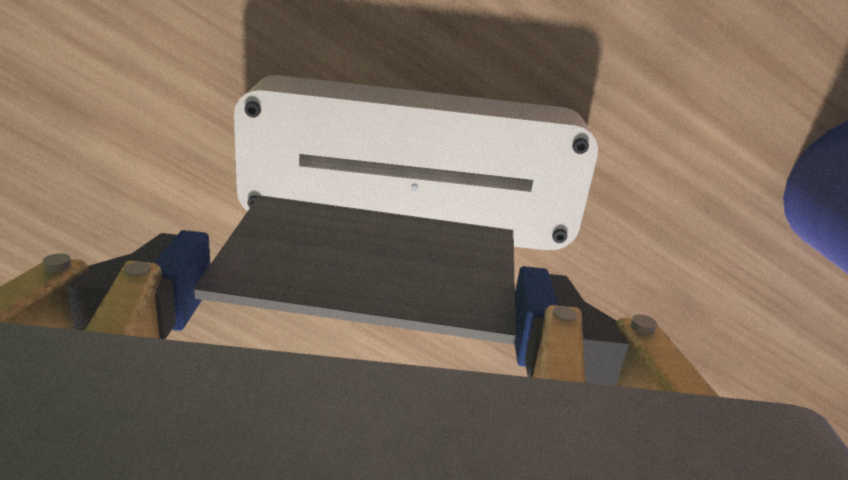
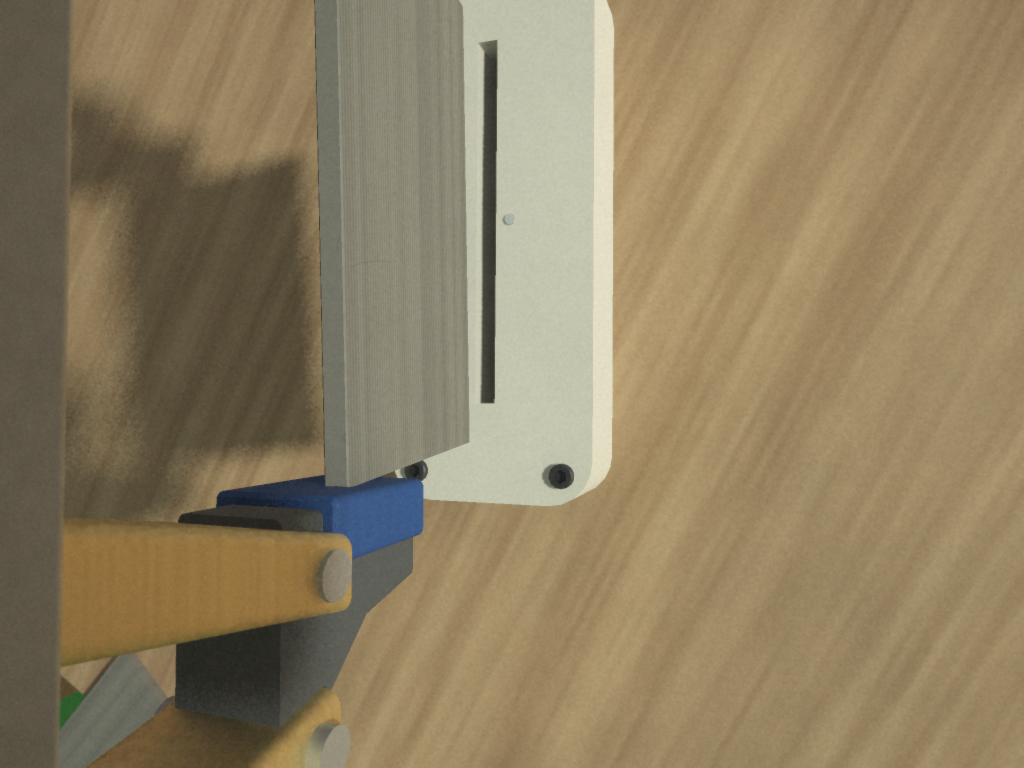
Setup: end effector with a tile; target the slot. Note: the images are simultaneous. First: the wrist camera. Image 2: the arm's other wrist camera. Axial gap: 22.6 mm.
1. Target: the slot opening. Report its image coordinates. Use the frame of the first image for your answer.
x=415, y=173

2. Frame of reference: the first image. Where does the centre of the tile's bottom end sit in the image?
x=384, y=216

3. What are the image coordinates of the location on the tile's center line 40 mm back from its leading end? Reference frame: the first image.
x=354, y=312

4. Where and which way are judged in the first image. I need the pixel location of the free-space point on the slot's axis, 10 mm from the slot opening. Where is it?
x=414, y=186

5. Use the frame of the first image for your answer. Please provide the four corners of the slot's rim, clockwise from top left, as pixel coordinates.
x=298, y=153, x=533, y=179, x=531, y=192, x=298, y=166

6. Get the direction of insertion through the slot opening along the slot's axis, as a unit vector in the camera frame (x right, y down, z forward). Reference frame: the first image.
[0.04, -0.47, 0.88]

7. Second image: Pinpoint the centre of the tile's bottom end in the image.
x=458, y=227

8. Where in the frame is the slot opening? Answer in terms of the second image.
x=486, y=221

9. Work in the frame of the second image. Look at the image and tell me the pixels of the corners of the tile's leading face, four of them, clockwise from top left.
x=446, y=10, x=463, y=8, x=470, y=441, x=453, y=440

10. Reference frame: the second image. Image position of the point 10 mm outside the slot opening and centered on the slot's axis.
x=465, y=207

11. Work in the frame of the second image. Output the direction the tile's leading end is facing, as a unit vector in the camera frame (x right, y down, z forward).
[0.24, -0.04, 0.97]

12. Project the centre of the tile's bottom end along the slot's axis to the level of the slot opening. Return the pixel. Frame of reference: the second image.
x=506, y=255

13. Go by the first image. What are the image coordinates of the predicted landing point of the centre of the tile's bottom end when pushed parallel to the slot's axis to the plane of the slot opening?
x=392, y=183

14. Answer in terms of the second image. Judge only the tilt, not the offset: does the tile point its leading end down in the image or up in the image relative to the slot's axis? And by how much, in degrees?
Up, 4°

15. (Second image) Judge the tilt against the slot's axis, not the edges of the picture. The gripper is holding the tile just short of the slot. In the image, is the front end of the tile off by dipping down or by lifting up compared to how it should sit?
up

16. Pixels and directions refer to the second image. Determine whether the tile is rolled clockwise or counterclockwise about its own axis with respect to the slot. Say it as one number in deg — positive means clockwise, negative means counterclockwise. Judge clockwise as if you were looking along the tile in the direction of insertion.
0

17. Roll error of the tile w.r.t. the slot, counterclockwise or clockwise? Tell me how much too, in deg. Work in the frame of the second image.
0°

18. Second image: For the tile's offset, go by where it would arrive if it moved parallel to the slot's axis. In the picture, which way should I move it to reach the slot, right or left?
left

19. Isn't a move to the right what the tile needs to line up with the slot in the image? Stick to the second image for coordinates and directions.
No

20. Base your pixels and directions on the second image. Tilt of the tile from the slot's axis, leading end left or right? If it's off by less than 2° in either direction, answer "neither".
Left

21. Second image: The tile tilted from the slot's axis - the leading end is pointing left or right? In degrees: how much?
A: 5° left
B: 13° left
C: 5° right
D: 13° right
A

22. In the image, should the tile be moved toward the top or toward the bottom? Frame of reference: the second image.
Top

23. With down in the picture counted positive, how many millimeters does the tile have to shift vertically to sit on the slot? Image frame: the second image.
-7 mm
